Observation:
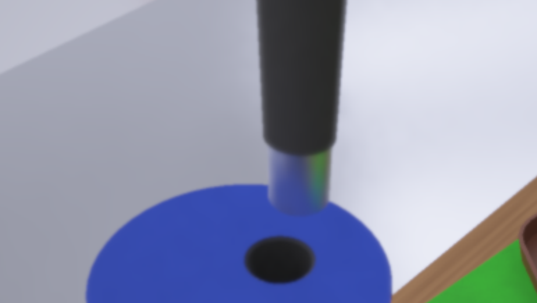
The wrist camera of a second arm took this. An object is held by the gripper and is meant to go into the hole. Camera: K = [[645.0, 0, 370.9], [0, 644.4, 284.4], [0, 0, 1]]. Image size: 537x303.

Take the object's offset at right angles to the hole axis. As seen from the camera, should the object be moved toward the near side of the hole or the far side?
near
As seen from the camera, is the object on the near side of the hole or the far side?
far
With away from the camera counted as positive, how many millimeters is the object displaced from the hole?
1 mm
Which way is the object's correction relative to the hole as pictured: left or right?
Left
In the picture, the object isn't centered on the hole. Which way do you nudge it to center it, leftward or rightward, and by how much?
Leftward, 3 mm
